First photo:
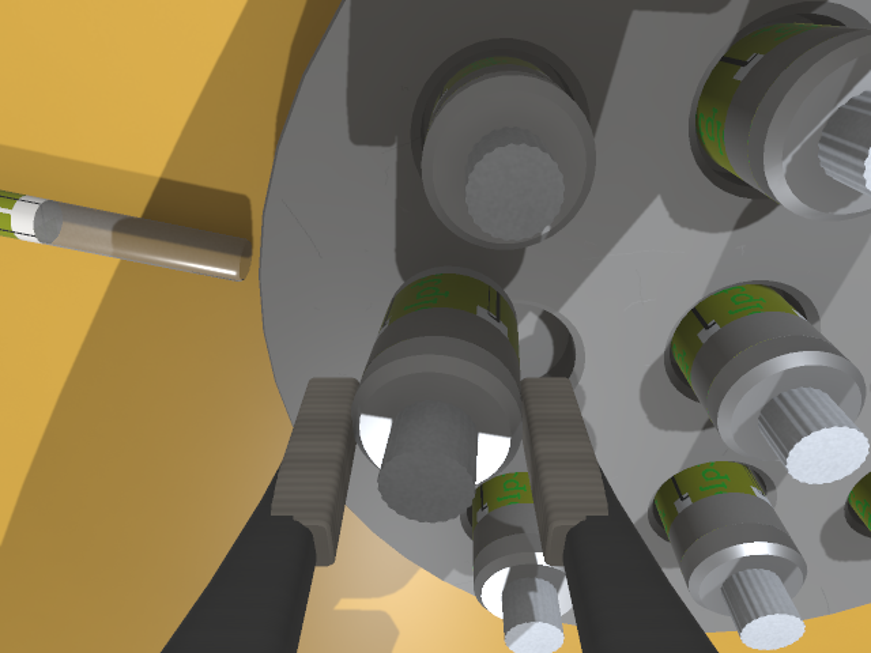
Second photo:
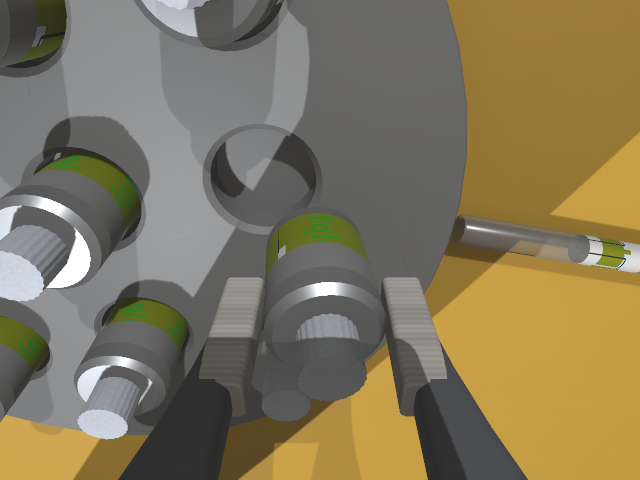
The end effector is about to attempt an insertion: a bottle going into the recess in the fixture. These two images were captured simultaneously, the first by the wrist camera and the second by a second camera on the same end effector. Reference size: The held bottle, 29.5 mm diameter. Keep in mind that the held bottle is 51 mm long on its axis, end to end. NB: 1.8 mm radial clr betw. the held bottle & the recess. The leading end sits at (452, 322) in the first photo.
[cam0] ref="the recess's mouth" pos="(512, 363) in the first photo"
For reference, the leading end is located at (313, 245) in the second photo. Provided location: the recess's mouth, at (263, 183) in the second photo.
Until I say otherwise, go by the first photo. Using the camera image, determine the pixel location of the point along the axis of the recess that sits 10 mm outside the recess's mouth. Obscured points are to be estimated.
(515, 387)
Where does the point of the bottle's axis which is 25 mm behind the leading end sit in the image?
(442, 385)
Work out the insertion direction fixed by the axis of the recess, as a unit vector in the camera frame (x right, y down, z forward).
[0.03, -0.50, 0.86]
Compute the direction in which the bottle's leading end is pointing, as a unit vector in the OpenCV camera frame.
[0.09, -0.48, 0.87]
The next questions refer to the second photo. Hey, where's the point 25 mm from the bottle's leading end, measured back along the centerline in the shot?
(321, 297)
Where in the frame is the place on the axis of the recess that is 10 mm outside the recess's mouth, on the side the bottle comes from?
(260, 197)
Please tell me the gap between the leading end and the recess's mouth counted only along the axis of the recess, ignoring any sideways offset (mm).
9
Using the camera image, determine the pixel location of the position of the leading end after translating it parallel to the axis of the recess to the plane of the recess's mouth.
(313, 230)
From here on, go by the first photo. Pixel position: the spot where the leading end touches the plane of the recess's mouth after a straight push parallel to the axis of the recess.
(452, 303)
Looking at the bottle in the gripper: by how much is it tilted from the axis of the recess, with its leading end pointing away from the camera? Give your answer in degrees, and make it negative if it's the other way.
+1
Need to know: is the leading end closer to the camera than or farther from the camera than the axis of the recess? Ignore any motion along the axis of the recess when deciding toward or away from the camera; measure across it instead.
closer
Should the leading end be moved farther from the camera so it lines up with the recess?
yes
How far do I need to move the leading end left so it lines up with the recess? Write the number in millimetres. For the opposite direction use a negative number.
-14
